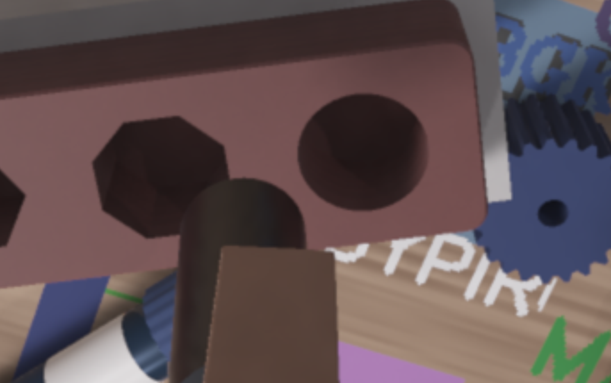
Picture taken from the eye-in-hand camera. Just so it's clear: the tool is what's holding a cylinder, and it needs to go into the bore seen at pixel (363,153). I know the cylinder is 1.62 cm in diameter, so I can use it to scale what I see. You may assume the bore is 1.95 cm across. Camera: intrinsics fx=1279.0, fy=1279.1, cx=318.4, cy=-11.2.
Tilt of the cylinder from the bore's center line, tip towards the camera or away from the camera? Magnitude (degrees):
1° away
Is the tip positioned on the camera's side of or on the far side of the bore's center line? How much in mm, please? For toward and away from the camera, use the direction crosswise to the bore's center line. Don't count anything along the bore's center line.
1.4 mm to the camera's side
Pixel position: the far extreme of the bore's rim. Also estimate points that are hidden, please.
[363, 211]
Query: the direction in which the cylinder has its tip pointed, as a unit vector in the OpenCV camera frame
[-0.06, -0.33, 0.94]
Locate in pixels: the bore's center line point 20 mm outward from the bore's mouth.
[370, 224]
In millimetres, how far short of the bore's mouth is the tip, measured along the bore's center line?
23.0 mm
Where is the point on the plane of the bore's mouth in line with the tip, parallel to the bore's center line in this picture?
[249, 146]
